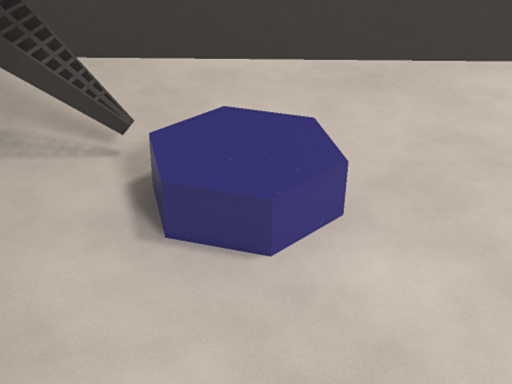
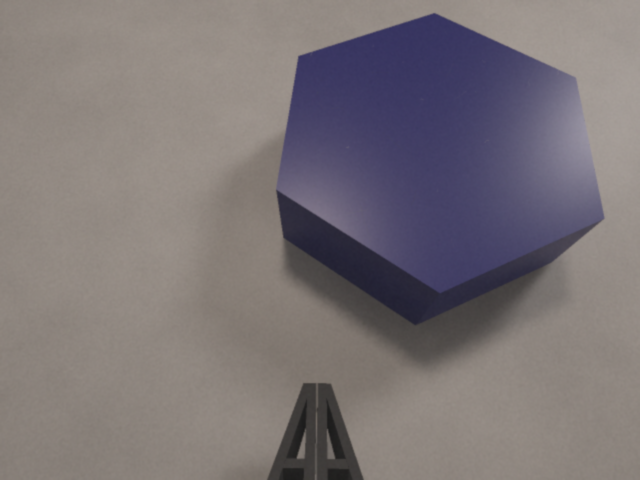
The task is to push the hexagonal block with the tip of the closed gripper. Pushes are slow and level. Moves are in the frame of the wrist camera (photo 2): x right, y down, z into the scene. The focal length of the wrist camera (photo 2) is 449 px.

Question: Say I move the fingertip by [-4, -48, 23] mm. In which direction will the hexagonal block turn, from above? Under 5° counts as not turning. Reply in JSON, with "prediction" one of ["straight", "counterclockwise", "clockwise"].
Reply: {"prediction": "clockwise"}

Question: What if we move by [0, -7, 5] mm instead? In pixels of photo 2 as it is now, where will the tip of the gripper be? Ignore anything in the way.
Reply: [317, 358]

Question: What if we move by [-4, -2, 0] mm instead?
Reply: [298, 384]
